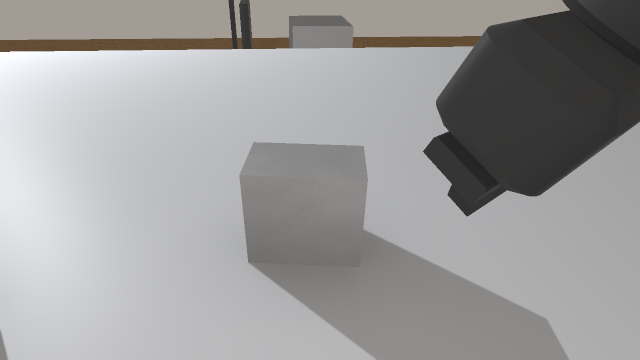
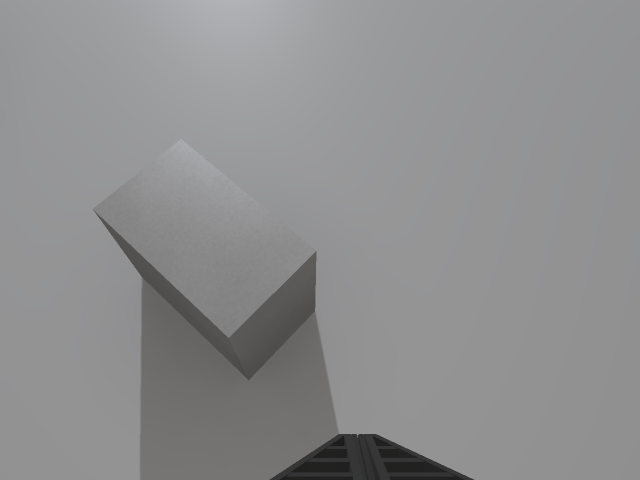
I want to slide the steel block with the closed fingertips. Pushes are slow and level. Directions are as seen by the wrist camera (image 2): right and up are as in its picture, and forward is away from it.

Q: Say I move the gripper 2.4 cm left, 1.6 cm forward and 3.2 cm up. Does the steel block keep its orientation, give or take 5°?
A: Yes
